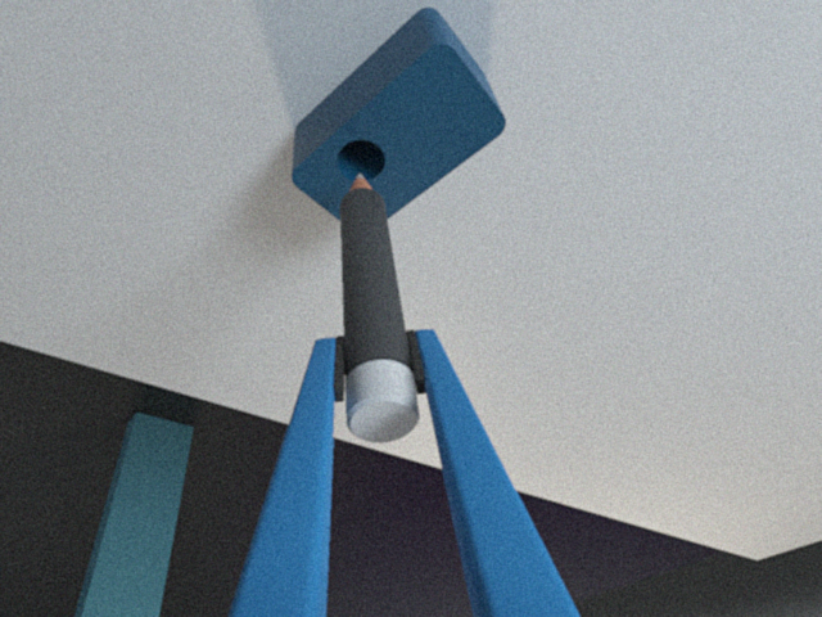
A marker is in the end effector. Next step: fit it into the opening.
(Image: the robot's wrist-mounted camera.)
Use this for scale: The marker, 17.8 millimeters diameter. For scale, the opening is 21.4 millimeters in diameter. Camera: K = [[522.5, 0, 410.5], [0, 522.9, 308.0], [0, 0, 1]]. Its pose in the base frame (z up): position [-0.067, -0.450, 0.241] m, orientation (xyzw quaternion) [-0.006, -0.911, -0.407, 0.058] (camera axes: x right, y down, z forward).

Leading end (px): (359, 176)
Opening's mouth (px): (361, 161)
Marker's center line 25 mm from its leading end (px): (362, 203)
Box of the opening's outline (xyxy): [337, 139, 385, 181]
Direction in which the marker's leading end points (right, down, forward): [-0.12, -0.64, 0.76]
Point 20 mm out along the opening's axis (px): (363, 188)
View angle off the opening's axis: 32°
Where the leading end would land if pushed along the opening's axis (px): (358, 166)
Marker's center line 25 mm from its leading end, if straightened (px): (362, 211)

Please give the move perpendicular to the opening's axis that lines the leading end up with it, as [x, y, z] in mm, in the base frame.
[-1.2, -2.3, 0.0]

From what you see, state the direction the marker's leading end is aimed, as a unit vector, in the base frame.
[0.00, 0.15, -0.99]

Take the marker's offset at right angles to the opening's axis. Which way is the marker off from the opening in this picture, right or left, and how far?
Left, 1 mm

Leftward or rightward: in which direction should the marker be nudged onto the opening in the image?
Rightward

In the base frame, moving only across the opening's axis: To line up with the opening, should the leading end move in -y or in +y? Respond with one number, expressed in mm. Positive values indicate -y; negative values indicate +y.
2

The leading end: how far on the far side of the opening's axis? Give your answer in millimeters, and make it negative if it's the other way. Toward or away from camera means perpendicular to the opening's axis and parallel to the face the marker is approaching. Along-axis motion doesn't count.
2

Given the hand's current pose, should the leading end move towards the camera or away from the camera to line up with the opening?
Towards

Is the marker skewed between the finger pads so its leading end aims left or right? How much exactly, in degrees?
1° left

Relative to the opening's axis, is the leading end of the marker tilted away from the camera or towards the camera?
Away

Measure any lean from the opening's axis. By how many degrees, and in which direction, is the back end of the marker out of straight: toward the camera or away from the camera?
8°, toward the camera
